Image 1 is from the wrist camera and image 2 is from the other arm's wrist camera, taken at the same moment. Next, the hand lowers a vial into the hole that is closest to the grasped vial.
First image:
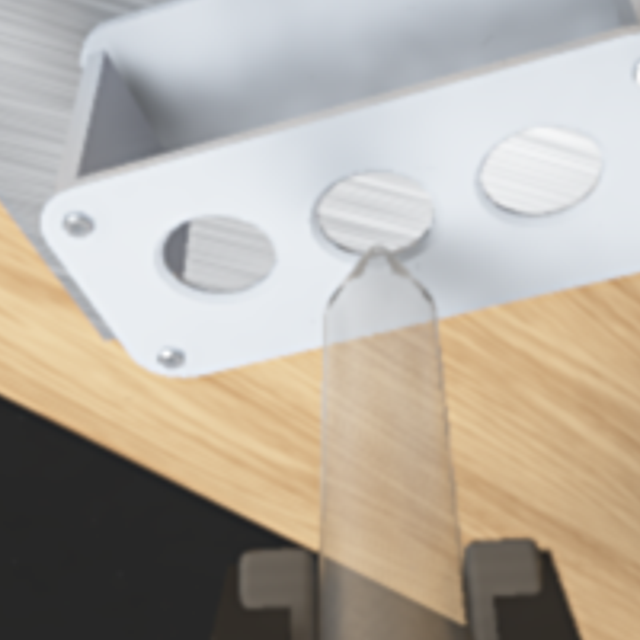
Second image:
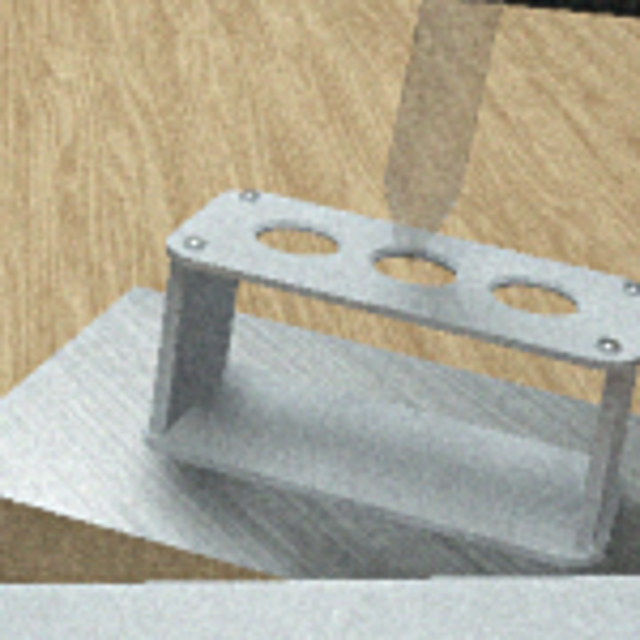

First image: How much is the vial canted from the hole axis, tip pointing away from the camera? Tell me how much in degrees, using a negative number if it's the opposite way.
8
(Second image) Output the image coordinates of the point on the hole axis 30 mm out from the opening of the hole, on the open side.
x=441, y=102
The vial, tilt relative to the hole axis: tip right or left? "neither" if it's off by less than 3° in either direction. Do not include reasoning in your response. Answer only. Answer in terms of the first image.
neither
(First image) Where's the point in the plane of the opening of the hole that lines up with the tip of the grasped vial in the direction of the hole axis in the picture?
x=376, y=240
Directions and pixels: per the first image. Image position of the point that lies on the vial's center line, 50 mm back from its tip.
x=392, y=584
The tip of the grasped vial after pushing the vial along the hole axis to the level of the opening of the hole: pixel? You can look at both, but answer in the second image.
x=404, y=270
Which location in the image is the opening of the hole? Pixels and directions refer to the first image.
x=376, y=220
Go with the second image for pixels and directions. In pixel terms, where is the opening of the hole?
x=415, y=265
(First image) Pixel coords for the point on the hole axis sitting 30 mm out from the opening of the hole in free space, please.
x=388, y=412
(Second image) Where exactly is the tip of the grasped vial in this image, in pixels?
x=407, y=256
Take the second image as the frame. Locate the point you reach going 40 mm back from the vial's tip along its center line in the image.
x=455, y=31
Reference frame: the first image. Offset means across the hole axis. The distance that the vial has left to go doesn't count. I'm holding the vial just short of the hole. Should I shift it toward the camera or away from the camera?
I should shift it toward the camera.
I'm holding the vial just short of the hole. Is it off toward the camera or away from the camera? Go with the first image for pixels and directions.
It's off away from the camera.
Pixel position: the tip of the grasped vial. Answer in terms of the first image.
x=377, y=255
